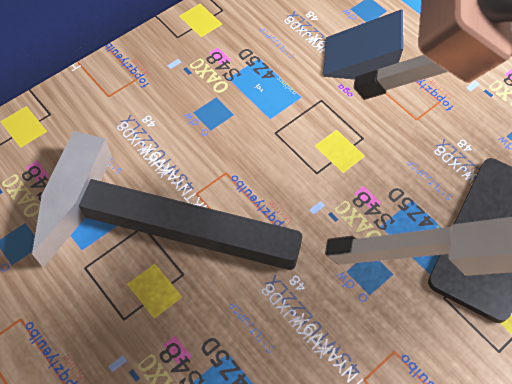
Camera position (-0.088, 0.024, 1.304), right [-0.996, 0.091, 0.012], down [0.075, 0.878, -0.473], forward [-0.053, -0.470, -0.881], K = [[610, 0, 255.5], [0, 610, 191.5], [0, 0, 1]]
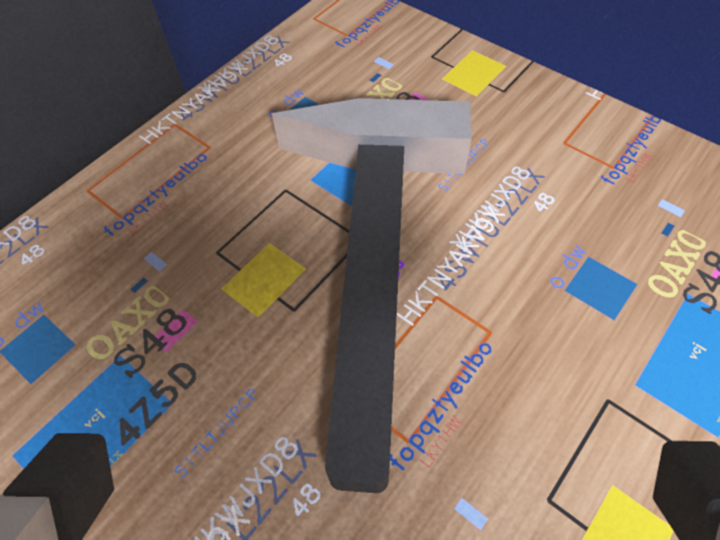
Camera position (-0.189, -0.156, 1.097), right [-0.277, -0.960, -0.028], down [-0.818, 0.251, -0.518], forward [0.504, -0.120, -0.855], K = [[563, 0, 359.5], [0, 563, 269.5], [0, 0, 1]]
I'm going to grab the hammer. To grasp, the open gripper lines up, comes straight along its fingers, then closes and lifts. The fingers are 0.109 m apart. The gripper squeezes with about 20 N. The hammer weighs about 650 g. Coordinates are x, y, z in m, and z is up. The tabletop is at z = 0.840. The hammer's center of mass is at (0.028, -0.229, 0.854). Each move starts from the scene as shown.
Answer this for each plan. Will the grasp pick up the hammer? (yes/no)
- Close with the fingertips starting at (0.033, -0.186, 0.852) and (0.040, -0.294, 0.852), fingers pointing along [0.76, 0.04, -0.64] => yes
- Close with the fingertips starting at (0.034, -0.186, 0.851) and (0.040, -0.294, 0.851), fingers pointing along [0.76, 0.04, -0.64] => yes
